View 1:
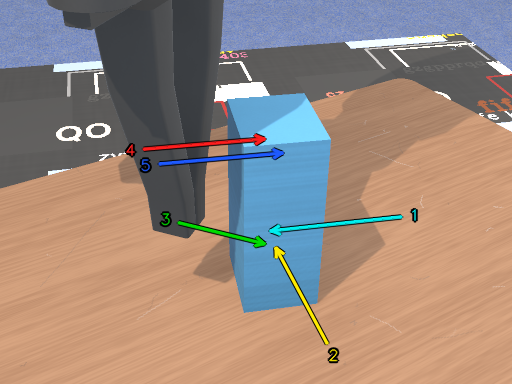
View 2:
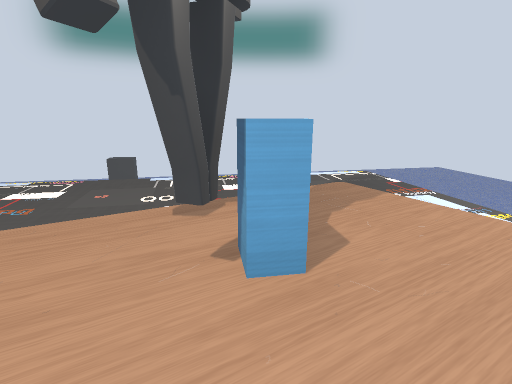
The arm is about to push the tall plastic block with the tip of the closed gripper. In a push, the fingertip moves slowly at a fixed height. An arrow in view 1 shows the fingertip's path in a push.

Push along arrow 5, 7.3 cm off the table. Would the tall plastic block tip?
Yes

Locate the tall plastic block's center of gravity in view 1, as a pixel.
(273, 204)
